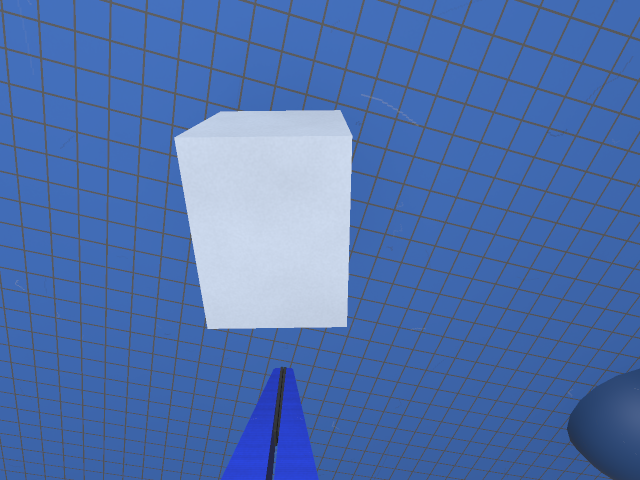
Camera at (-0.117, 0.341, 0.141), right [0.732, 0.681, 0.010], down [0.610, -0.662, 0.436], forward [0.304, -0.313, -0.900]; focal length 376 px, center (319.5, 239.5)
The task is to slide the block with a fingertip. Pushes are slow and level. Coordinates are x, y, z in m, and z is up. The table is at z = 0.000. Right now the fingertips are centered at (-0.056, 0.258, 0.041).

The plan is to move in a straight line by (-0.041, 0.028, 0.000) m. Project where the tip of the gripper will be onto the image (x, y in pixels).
(242, 254)

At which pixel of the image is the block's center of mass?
(279, 211)

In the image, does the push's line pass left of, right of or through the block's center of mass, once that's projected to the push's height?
Left of it

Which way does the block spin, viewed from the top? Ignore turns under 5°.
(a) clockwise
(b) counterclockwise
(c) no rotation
a
